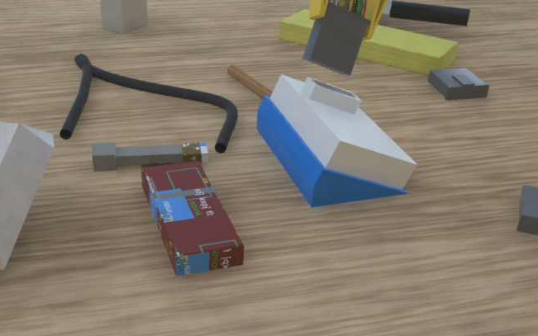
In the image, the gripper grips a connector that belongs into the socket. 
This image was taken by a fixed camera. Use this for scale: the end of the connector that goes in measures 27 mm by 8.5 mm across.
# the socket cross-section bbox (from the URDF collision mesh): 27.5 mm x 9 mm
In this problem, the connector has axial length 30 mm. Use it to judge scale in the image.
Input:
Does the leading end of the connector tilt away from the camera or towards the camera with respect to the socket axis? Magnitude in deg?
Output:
18° towards
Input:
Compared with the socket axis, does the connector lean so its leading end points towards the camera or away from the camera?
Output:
Towards
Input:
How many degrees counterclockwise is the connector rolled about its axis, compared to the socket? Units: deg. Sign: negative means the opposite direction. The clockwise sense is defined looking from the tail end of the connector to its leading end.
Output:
0
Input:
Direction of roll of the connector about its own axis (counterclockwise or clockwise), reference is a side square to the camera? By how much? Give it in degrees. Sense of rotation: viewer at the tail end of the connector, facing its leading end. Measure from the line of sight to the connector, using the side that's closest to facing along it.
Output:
31° counterclockwise
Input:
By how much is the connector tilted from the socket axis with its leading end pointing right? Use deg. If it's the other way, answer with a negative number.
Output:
+9
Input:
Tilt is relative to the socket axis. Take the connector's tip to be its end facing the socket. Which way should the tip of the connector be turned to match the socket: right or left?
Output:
Left
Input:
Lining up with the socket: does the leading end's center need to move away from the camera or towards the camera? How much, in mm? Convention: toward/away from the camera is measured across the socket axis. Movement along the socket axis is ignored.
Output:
Can't tell exactly from this view: somewhere between 2.0 mm towards and 9.0 mm away. I'd look again from closer, or from another side.
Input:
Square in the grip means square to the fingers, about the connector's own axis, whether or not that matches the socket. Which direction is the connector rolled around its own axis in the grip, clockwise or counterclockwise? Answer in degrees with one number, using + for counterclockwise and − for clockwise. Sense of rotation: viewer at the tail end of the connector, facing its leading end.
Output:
0
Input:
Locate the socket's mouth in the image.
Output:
(334, 89)
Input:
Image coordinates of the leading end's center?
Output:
(326, 67)
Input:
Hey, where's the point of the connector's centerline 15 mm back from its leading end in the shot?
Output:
(335, 39)
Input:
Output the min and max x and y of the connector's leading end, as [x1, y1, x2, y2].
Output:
[301, 58, 351, 75]
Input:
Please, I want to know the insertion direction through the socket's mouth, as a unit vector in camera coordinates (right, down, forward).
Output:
[-0.40, 0.81, 0.42]
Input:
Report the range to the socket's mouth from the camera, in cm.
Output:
38.0 cm
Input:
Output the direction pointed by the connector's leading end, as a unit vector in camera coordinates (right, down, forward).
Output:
[-0.31, 0.94, 0.12]
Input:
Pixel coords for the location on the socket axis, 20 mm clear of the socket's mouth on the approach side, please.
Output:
(352, 55)
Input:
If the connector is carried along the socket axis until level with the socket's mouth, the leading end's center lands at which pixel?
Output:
(318, 83)
